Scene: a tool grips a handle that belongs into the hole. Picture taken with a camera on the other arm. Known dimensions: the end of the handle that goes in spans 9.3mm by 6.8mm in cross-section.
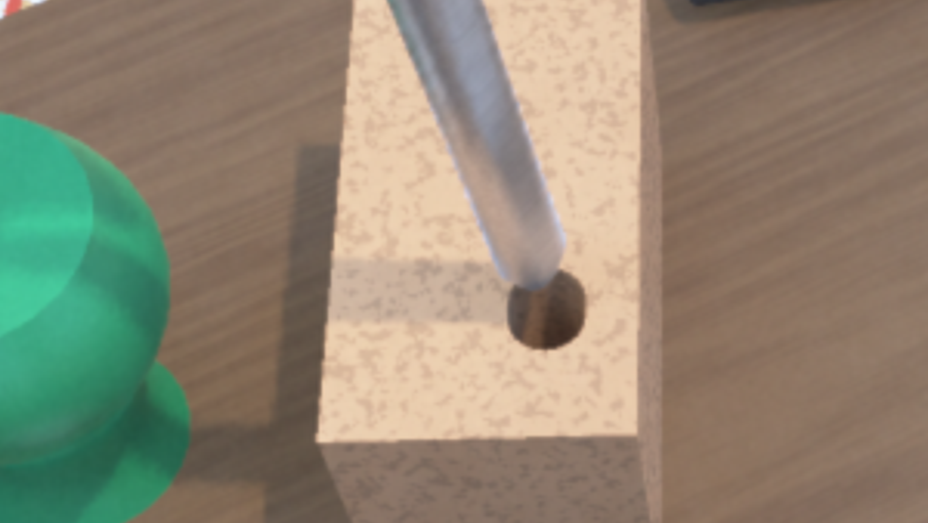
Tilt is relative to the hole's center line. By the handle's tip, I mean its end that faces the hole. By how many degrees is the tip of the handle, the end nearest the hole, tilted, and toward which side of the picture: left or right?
5° to the right
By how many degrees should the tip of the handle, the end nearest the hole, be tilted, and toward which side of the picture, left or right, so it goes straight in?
5° to the left
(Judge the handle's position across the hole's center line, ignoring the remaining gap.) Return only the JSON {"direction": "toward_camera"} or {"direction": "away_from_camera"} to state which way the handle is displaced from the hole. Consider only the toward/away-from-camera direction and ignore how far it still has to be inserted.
{"direction": "away_from_camera"}
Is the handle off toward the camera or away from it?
away
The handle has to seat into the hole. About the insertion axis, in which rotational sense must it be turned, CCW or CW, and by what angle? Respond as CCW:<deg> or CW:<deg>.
CCW:39
